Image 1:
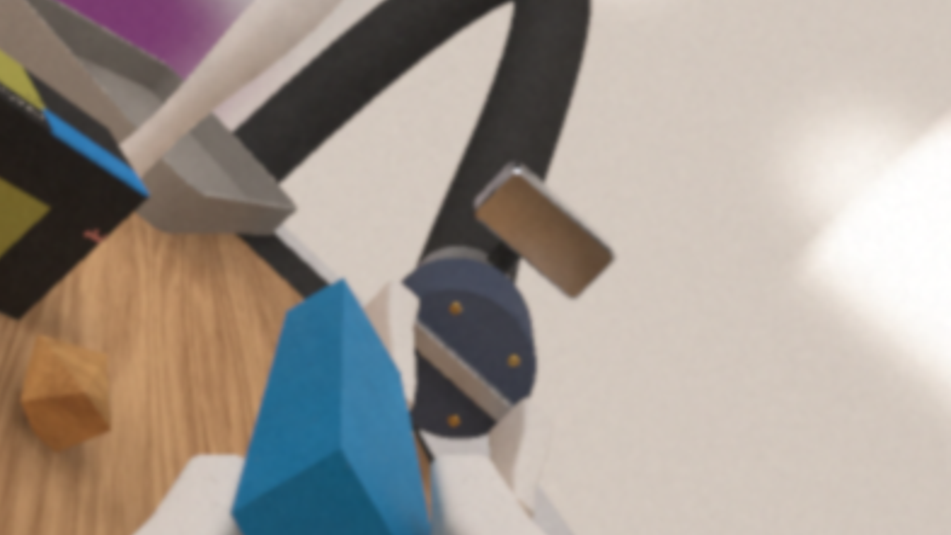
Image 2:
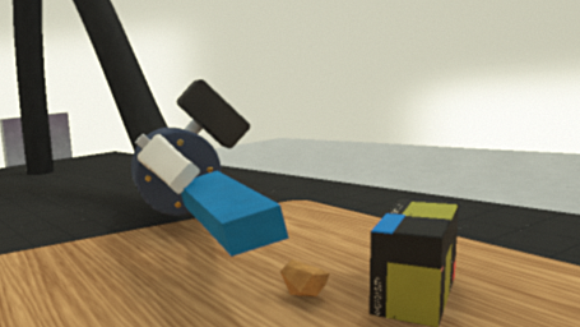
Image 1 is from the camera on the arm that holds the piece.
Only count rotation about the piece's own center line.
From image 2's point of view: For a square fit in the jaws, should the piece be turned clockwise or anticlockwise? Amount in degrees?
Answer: 31° anticlockwise
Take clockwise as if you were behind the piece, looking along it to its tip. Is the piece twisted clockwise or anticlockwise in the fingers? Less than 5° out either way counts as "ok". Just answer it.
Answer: anticlockwise
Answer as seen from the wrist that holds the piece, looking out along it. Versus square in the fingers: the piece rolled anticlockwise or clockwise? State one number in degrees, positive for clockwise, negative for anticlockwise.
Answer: -31
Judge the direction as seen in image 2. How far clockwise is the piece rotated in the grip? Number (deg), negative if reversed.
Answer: 31
